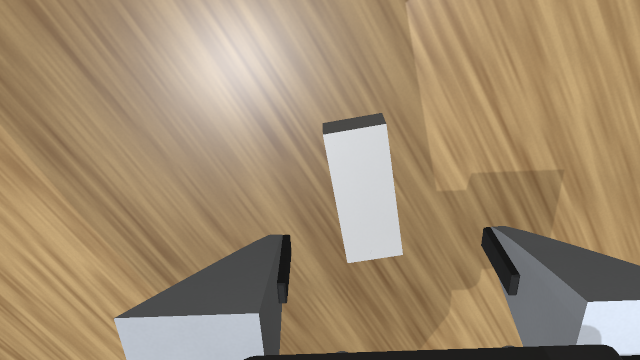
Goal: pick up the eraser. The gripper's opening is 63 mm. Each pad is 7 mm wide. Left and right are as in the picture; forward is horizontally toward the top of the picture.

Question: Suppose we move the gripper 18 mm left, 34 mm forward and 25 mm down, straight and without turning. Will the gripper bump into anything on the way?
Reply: No.

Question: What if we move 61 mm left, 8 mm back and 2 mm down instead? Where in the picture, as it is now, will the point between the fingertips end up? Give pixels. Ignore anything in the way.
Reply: (205, 256)

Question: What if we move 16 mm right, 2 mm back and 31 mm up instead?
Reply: (460, 308)

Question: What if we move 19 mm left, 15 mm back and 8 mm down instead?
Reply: (328, 262)
